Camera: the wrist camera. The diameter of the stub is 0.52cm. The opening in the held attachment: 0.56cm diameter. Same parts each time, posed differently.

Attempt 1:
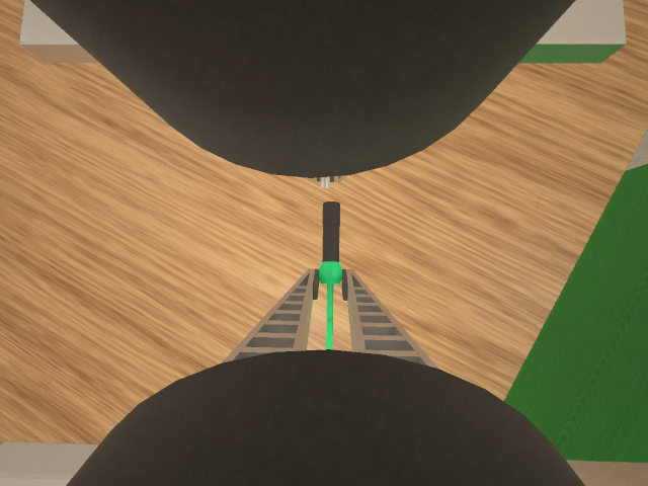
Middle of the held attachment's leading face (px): (331, 203)
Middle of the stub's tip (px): (325, 188)

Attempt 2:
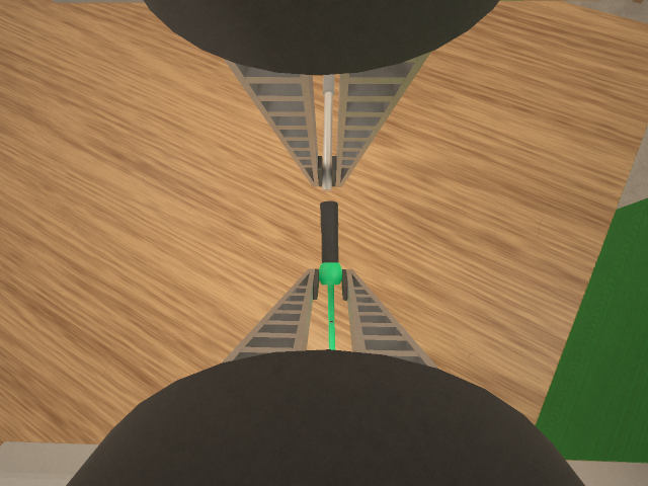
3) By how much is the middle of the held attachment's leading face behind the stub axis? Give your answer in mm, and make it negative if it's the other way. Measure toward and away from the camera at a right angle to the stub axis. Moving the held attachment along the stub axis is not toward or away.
0.7
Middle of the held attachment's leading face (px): (329, 203)
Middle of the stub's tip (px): (326, 190)

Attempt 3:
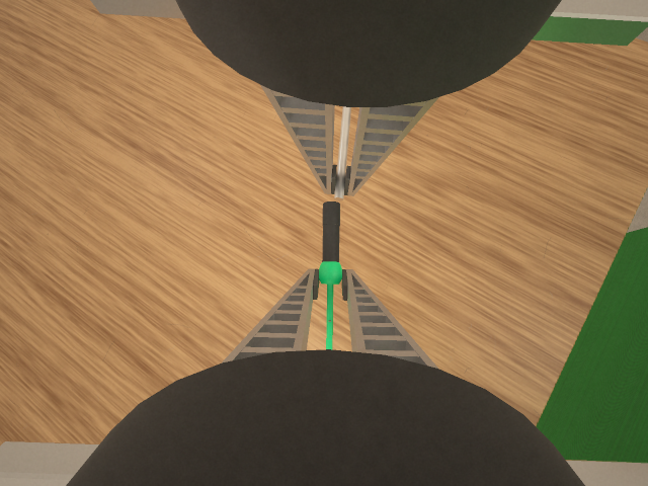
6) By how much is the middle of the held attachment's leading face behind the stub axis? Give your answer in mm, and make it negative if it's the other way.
-0.3
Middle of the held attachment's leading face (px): (331, 203)
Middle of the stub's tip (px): (338, 199)

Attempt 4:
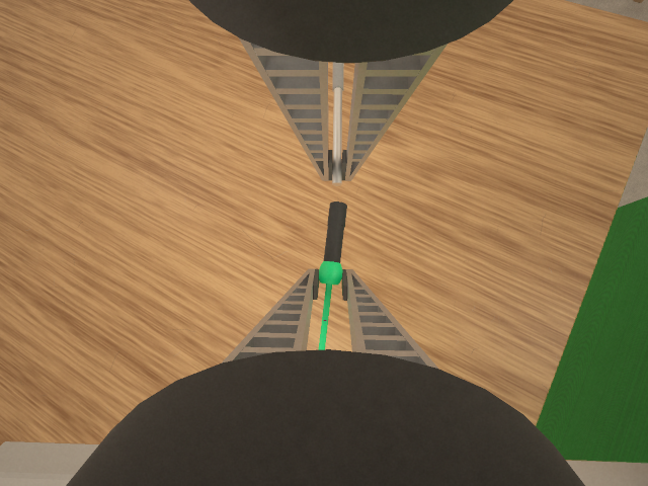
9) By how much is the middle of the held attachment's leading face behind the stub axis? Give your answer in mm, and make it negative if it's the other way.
0.4
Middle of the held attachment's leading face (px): (338, 204)
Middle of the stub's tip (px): (336, 184)

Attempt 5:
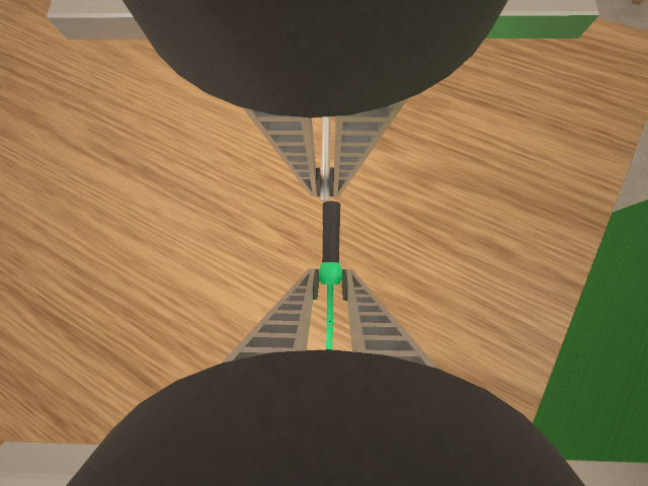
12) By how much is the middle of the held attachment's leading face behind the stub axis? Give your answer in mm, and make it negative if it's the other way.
-3.8
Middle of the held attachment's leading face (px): (331, 203)
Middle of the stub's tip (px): (324, 200)

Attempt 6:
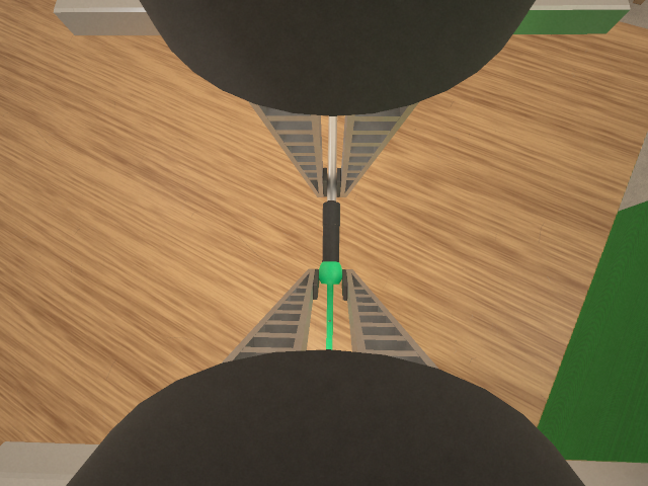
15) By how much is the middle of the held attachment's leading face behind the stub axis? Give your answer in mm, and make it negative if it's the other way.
0.0
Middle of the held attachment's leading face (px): (331, 203)
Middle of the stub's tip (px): (331, 201)
